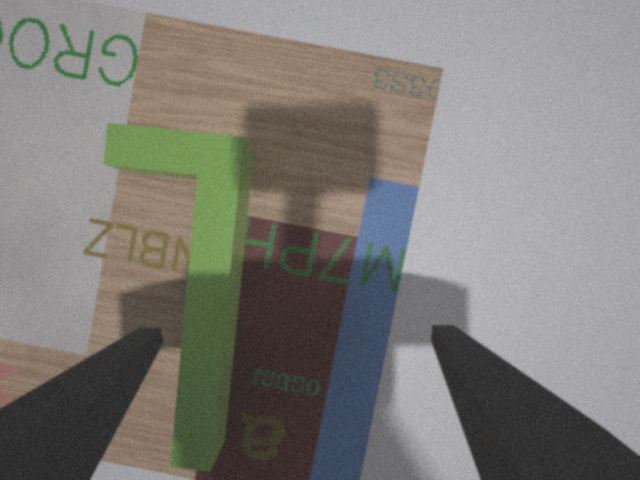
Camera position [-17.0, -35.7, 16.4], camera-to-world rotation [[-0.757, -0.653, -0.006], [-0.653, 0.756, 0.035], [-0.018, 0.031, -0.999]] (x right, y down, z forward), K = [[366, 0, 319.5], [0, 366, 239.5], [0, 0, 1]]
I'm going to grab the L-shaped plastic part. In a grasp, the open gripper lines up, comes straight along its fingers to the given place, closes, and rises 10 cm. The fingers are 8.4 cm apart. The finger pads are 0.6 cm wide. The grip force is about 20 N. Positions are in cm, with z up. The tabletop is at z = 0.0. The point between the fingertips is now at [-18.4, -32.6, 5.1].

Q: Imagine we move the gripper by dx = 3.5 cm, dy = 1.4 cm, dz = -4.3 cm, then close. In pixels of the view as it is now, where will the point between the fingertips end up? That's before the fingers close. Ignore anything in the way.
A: [221, 276]

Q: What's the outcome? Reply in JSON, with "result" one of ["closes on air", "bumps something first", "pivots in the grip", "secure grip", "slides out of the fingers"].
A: {"result": "secure grip"}

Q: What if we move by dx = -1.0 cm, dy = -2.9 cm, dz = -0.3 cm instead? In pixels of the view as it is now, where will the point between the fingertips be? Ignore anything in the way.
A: [379, 282]

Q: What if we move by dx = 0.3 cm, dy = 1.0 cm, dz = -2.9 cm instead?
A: [280, 326]

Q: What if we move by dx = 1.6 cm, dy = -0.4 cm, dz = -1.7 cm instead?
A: [273, 280]
